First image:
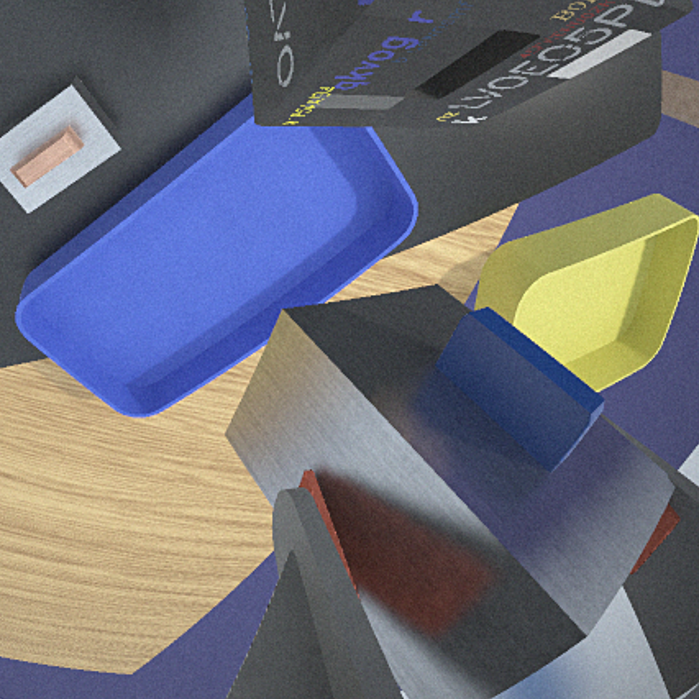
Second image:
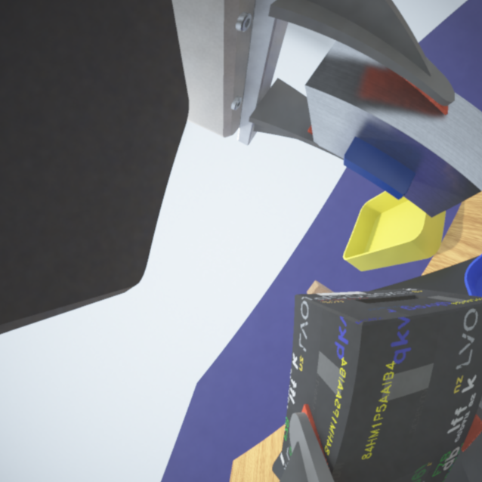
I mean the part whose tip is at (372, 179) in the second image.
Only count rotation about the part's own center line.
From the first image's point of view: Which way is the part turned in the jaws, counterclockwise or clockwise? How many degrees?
20 degrees counterclockwise
